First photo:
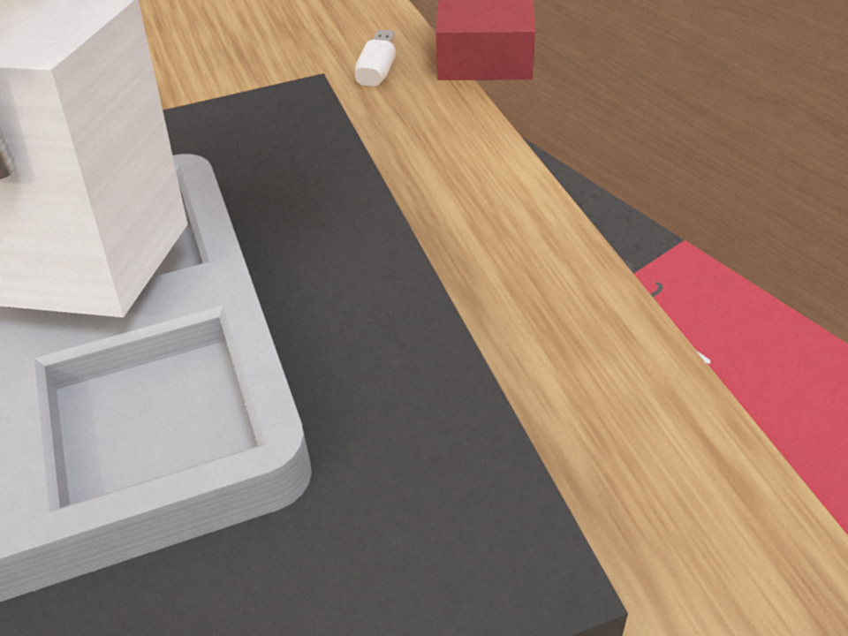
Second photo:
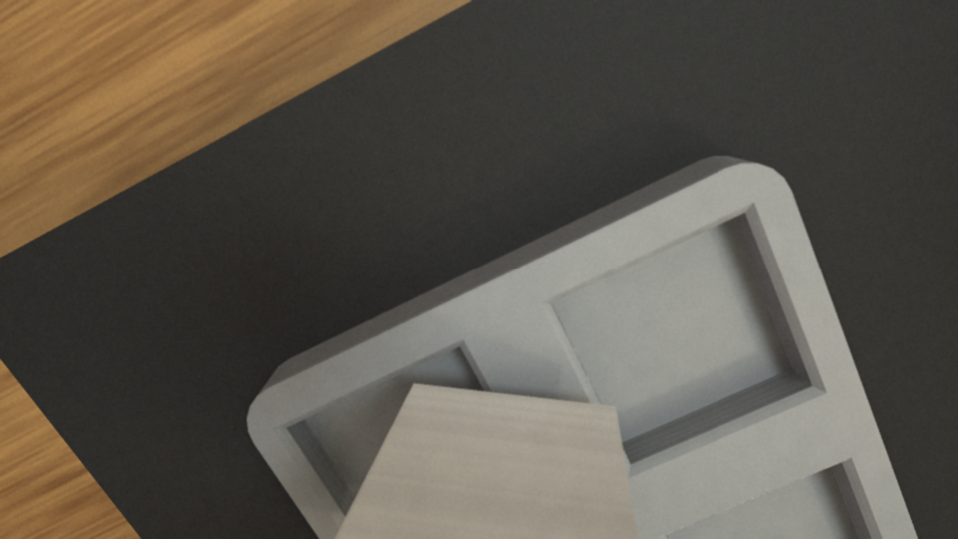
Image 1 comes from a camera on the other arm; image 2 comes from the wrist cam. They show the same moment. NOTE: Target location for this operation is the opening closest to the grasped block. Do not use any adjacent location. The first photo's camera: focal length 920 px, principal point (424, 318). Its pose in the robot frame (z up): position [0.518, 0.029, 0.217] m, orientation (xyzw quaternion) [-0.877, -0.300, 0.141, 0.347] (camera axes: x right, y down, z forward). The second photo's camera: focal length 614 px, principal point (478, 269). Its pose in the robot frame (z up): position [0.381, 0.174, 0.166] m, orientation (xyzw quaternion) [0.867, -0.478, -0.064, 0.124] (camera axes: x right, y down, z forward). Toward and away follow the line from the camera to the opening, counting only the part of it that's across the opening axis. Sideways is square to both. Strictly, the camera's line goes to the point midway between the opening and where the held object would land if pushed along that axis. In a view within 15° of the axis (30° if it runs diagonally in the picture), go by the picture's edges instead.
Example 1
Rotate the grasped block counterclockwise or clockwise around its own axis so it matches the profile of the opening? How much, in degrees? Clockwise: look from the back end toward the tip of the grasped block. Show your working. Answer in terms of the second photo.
Across its tip, its midline runs from (411, 469) to (603, 493)
Matched to the opening, that would run from (422, 511) to (595, 449)
So it's rolled about 30° clockwise
Answer: 30° counterclockwise

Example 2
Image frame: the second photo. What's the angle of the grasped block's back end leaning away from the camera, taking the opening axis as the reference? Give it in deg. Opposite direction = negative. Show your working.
If it were straight, the grasped block would be seen about 35° from end-on
It's seen about 35° from end-on
Its back end leans 35 - 35 = 0°
Answer: 0

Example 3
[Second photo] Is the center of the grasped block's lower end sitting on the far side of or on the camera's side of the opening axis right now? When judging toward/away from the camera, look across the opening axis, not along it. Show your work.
The second photo: tip at (505, 481), opening at (417, 470)
The first photo: tip at (82, 262), opening at (110, 231)
Let g be the gap along the axis, d the offset away from the second photo's camera, and s the offset to the right in the second photo
s ≈ 22.2 mm
In the second photo it looks -0.1 mm out along the axis: 0.57 g + 0.82 d - 0.1 s = -0.1
In the first photo it looks -10.4 mm across the axis (right is positive): -0.83 d - 0.56 s = -10.4
Solving: g = 7.2 mm, d = -2.4 mm
Answer: camera's side

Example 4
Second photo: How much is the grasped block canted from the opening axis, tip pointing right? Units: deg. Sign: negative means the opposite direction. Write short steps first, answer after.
Tip at (505, 481)
10 mm back along its center line: (502, 507)
If it were straight, that would be at (507, 507)
The difference has a component of 5.9 px left
At about 4.35 px/mm, that's 5.9 / 4.35 = 1.4 mm
Its back end leans asin(1.4 / 10) = 8° that way, so its tip points right
Answer: +8
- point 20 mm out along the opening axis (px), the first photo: (91, 181)
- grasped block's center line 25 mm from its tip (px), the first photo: (60, 188)
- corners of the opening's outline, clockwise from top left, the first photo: (25, 205), (174, 169), (201, 259), (36, 303)
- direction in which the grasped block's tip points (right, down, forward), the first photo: [0.03, 0.78, 0.62]
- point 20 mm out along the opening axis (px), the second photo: (409, 522)
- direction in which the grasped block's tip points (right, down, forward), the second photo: [0.13, -0.28, 0.95]
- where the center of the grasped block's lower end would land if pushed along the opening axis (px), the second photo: (504, 464)
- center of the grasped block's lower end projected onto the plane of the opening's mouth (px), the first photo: (90, 279)

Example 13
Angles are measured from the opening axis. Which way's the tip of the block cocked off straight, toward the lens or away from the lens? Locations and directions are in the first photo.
Toward

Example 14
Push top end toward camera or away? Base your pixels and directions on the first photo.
toward
